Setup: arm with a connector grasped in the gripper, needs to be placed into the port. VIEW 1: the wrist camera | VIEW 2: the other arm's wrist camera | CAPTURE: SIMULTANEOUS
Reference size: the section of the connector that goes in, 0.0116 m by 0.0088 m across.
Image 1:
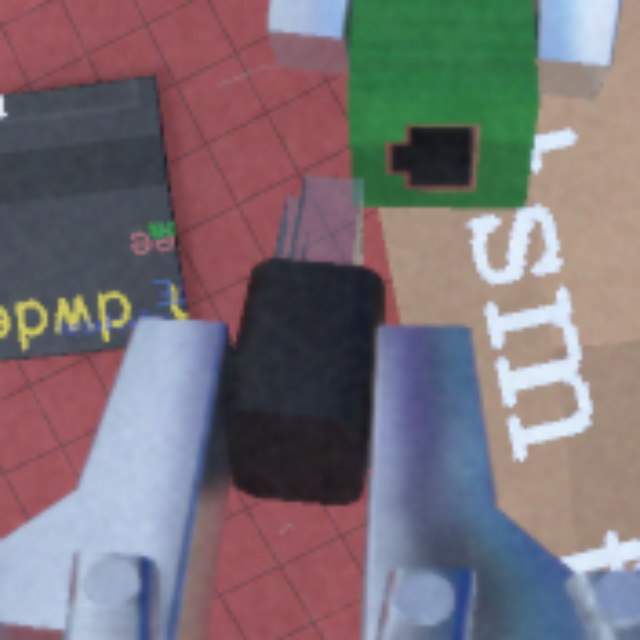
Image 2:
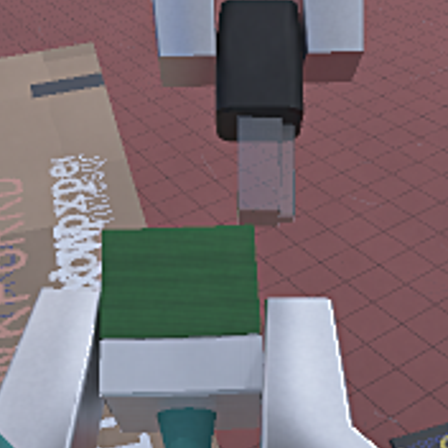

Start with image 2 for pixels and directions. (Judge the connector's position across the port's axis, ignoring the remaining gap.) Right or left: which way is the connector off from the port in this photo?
It's off to the right.

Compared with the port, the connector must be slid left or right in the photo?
Left

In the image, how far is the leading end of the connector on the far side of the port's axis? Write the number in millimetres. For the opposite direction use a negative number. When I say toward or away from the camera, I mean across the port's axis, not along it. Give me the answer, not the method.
1.4

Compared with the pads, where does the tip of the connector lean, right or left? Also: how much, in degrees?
Left, 3 degrees

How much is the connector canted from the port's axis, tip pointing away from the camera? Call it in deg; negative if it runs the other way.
14

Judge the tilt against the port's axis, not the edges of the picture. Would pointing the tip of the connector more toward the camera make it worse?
No

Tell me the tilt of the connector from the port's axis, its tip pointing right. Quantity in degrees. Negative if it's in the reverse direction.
-3

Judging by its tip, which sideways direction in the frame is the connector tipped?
Left
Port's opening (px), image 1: (441, 158)
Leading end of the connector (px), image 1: (335, 212)
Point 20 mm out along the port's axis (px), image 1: (441, 311)
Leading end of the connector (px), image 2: (258, 219)
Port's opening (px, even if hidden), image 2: (181, 259)
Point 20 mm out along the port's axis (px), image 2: (179, 145)
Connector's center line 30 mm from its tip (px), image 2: (258, 42)
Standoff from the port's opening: 6.8 mm
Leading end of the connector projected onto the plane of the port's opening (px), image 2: (261, 259)
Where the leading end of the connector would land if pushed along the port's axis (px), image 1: (338, 163)

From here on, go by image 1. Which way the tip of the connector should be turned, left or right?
It should be turned to the left.

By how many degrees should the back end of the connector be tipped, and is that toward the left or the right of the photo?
4°, toward the right.
